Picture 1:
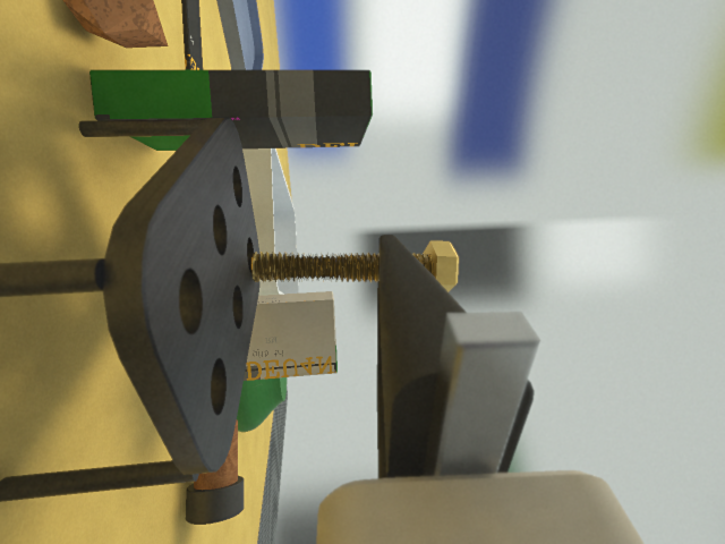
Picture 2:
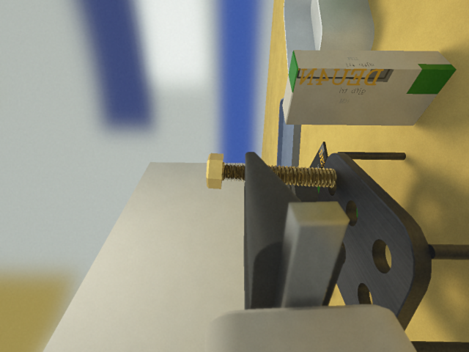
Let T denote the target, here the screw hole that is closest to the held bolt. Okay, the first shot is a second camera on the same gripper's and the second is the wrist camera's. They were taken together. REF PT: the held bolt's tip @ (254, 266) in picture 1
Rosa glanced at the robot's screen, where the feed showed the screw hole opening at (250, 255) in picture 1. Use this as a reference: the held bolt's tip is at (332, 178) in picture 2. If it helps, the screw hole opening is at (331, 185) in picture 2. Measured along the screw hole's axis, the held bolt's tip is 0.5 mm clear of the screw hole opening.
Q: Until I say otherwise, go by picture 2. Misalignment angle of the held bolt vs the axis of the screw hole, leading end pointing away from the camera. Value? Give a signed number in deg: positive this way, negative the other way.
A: 2
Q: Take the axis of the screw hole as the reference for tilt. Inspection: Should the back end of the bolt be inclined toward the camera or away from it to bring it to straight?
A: The back end should be inclined 2° away from the camera.
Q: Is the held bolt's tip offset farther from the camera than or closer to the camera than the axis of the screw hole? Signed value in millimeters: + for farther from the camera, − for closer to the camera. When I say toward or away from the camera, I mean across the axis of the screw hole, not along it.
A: -2.7
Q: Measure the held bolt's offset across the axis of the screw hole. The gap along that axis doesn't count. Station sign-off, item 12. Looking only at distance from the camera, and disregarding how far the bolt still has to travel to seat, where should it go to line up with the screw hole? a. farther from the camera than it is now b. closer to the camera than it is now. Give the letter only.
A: a
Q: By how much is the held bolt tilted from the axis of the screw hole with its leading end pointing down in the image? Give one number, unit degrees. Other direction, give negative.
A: 3
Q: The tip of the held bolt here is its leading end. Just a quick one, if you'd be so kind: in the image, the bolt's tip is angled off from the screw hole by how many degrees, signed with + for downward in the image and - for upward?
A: +3°
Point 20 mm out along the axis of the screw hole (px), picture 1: (305, 252)
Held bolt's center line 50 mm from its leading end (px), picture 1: (384, 267)
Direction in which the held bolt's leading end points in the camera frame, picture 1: [-0.99, 0.00, -0.12]
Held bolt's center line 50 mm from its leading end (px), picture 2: (252, 173)
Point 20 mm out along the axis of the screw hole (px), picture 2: (300, 184)
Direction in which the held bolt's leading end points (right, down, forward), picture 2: [1.00, 0.06, 0.03]
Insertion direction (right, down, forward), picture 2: [1.00, 0.01, -0.01]
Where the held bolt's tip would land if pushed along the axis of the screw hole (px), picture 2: (333, 178)
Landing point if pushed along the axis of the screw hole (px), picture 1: (252, 266)
